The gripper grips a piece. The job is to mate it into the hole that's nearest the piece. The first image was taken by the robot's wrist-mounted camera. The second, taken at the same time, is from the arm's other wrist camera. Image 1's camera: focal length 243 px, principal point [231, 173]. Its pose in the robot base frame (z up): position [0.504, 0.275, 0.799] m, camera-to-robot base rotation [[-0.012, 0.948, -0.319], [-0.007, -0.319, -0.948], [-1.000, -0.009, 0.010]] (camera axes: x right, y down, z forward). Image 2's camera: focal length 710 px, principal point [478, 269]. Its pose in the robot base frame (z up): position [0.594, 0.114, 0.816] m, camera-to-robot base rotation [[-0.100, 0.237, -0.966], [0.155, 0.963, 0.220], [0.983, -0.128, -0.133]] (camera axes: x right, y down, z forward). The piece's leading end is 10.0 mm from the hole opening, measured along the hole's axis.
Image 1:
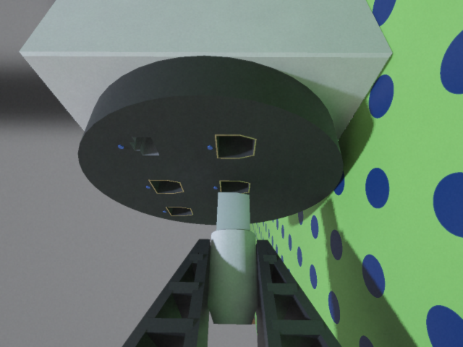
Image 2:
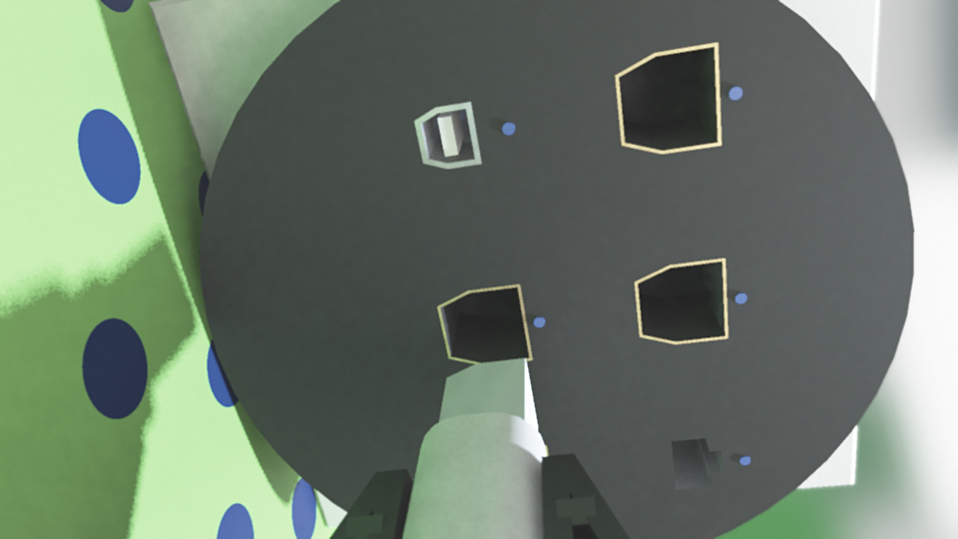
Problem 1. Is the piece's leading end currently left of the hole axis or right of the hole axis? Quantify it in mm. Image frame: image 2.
right, 2.6 mm
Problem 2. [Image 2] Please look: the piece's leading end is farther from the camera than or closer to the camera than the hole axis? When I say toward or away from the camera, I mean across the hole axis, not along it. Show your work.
Image 2: tip at [491, 396], hole at [484, 328]
Image 1: tip at [233, 199], hole at [234, 187]
Let g be the gap along the axis, d the offset away from image 2's camera, and s the offset to the right in image 2
s ≈ 2.6 mm
In image 2 it looks 11.6 mm out along the axis: 0.5 g + 0.87 d - 0.02 s = 11.6
In image 1 it looks 5.4 mm out along the axis: 0.9 g - 0.43 d - 0.11 s = 5.4
Solving: g = 10.0 mm, d = 7.7 mm
Answer: farther
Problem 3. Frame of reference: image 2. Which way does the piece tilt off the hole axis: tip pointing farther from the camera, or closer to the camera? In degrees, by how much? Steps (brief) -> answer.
Tip at [491, 396]
30 mm back along its center line: [481, 528]
If it were straight, that would be at [480, 524]
The difference has a component of 4.3 px farther from the camera
At about 5.53 px/mm, that's 4.3 / 5.53 = 0.8 mm
Its back end leans asin(0.8 / 30) = 2° that way, so its tip points closer to the camera
Answer: closer, 2°
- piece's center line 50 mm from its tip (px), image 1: [232, 323]
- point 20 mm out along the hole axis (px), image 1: [234, 225]
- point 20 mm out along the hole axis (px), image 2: [476, 390]
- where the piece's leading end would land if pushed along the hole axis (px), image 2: [494, 365]
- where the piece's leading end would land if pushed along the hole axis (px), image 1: [234, 180]
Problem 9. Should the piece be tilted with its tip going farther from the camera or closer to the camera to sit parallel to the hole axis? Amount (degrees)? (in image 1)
closer, 2°
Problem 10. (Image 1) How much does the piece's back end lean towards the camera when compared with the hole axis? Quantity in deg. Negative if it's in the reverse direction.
+2
